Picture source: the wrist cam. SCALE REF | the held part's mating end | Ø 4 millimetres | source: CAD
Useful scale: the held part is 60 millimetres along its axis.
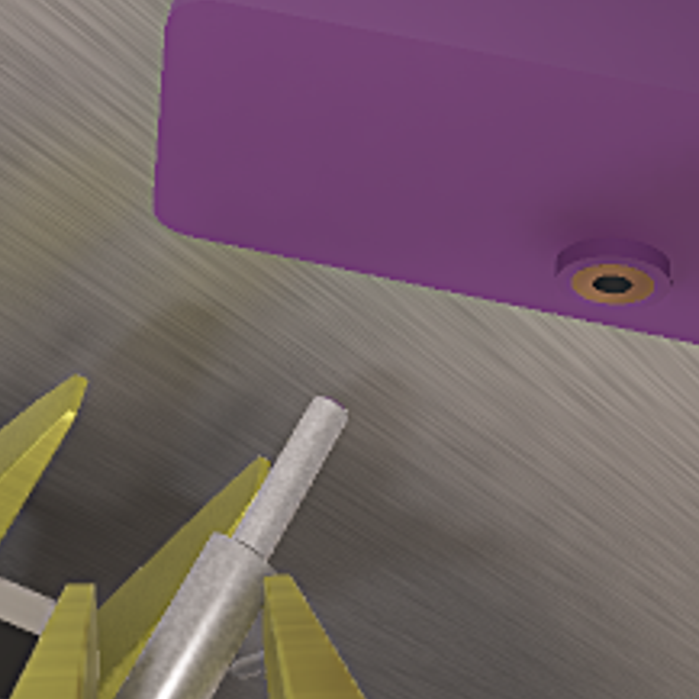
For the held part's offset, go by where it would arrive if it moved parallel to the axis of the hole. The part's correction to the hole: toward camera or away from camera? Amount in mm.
Away from camera, 19.5 mm.

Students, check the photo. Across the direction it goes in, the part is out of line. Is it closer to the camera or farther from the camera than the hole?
Closer
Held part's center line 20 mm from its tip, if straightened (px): (305, 603)
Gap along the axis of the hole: 28.6 mm
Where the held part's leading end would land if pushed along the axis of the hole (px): (364, 177)
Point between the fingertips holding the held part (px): (179, 615)

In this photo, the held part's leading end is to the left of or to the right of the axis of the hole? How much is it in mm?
29.4 mm left
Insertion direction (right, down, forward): [0.21, -0.79, 0.58]
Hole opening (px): (612, 284)
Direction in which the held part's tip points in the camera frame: [0.54, -0.70, 0.47]

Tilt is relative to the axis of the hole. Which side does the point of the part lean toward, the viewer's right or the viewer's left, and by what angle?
The viewer's right, 20°
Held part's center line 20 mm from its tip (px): (234, 575)
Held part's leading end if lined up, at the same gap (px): (614, 512)
